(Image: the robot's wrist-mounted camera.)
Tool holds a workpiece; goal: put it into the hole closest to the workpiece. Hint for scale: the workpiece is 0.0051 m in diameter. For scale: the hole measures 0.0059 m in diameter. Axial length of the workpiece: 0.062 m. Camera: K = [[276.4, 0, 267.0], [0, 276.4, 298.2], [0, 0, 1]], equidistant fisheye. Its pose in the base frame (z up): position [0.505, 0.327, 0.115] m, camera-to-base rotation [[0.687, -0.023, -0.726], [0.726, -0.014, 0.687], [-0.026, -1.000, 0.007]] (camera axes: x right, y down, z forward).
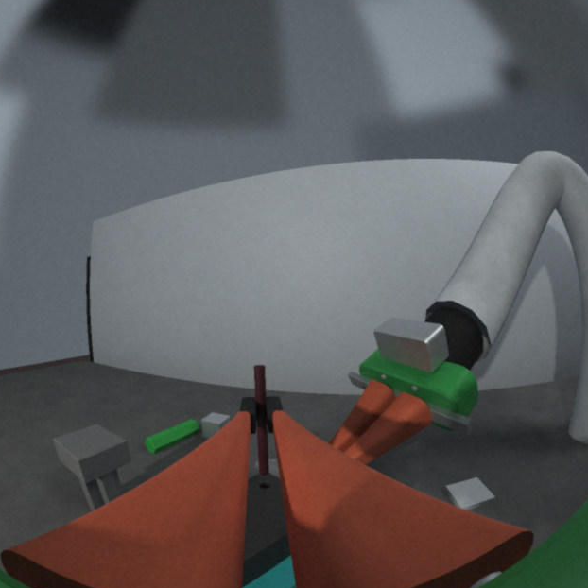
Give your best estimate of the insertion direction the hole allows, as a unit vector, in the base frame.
[0.00, 0.00, -1.00]

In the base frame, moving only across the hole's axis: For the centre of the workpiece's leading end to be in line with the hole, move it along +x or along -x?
+x

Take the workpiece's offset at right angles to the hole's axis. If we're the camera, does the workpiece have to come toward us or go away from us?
toward us

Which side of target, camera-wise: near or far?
Far.

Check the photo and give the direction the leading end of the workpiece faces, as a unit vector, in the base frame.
[0.00, 0.01, -1.00]

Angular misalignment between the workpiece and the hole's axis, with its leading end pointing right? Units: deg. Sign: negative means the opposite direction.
0.4

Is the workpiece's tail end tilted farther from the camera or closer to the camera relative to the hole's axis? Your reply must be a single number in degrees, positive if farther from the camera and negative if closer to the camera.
0.0

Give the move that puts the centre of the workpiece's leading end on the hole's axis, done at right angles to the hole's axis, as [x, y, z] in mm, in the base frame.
[1.9, -1.5, 0.0]
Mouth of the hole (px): x=265, y=484
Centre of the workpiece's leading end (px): x=264, y=474
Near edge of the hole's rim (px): x=265, y=487
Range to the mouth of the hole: 15.8 cm
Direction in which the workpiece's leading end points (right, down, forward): [0.03, 1.00, -0.01]
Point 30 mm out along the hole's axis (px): x=263, y=438
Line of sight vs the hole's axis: 51.9°
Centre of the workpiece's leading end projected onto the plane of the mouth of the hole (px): x=264, y=482
